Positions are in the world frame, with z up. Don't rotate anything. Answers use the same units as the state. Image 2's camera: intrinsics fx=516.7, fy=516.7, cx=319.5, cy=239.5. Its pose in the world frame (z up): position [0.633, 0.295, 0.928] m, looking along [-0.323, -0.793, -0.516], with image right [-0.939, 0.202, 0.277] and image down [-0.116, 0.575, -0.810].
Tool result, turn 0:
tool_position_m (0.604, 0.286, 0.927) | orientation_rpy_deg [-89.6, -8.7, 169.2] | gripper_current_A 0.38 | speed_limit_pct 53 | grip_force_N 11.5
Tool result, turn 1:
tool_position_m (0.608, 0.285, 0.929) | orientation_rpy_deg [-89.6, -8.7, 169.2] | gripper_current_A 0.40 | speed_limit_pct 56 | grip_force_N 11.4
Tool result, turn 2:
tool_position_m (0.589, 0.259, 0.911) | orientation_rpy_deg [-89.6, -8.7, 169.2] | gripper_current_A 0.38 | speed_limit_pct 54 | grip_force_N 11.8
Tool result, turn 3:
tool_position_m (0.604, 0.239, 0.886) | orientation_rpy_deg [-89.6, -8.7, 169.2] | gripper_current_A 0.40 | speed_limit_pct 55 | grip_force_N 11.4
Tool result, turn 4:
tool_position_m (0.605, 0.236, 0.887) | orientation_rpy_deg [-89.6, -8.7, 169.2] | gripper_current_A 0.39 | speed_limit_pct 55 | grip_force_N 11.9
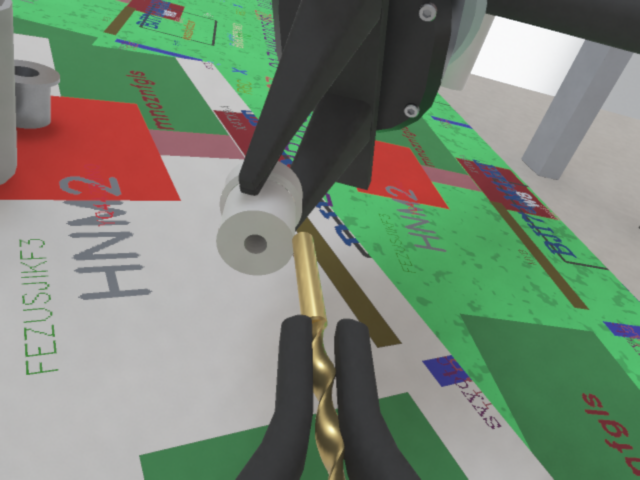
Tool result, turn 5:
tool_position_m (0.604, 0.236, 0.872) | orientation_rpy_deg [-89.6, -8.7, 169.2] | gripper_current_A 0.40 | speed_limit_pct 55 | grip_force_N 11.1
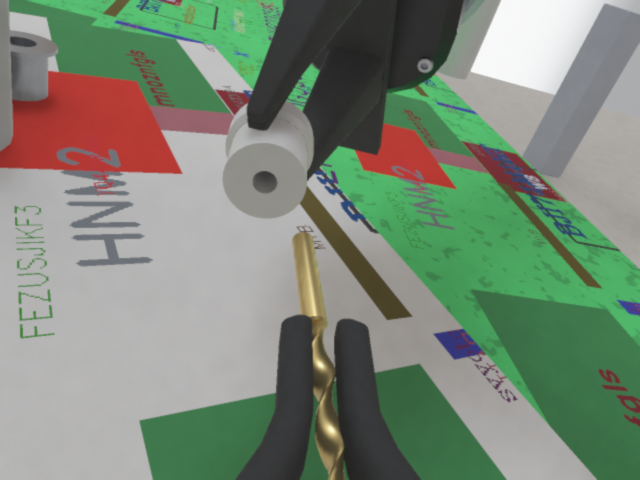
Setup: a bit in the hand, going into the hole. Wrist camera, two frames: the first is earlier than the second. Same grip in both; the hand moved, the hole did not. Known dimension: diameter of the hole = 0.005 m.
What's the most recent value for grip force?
11.1 N

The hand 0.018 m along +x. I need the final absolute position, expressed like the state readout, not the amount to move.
(0.622, 0.236, 0.872)
